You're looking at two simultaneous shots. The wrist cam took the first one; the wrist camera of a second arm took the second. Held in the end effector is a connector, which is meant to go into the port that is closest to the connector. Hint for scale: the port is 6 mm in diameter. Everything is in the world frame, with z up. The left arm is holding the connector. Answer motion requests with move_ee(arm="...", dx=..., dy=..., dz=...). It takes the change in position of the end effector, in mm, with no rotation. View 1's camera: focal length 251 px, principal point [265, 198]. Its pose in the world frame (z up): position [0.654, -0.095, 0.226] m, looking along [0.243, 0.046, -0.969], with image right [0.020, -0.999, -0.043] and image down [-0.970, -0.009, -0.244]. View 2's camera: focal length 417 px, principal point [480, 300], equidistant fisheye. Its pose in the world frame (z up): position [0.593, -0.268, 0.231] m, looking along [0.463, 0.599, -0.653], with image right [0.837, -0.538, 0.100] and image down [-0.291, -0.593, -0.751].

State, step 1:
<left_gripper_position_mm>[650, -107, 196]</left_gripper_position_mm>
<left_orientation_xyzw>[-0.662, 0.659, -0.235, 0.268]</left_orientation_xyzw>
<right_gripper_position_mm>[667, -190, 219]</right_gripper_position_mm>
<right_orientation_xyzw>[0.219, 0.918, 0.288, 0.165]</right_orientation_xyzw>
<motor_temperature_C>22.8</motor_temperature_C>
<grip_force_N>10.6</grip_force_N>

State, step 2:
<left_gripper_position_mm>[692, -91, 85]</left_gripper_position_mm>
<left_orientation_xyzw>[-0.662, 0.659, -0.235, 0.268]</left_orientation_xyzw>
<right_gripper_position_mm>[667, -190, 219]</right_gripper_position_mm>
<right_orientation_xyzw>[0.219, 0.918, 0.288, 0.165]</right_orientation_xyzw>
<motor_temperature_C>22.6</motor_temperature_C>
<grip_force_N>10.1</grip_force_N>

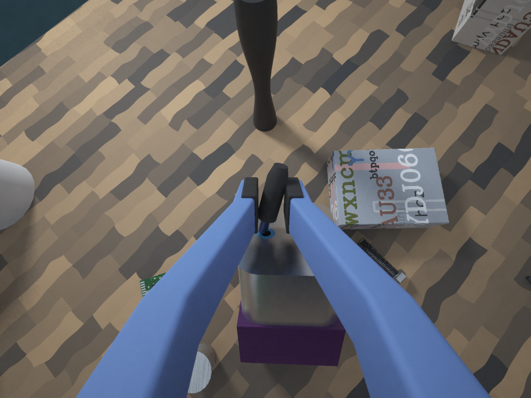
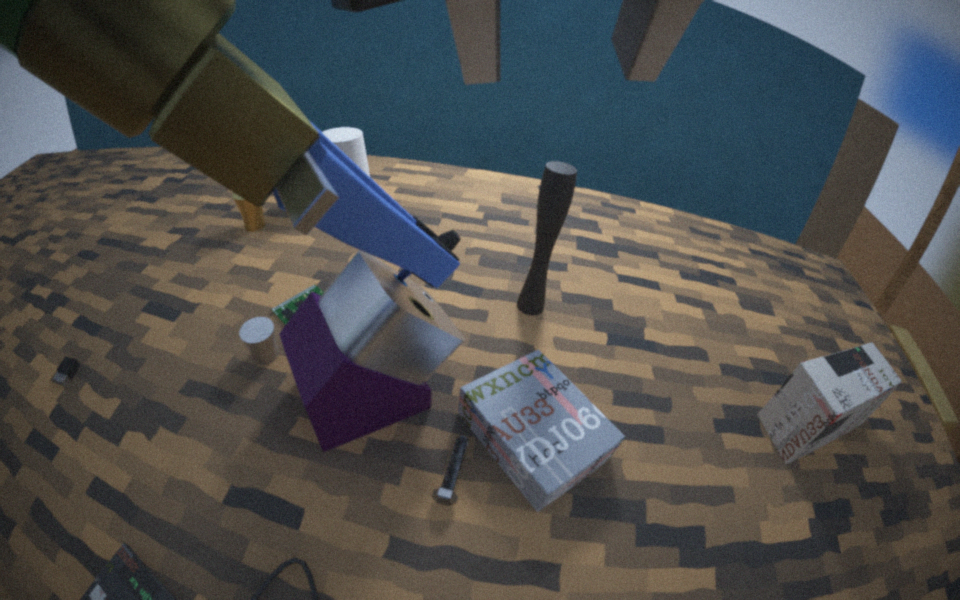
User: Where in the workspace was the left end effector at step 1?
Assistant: [650, -107, 196]
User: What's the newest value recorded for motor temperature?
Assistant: 22.6 C
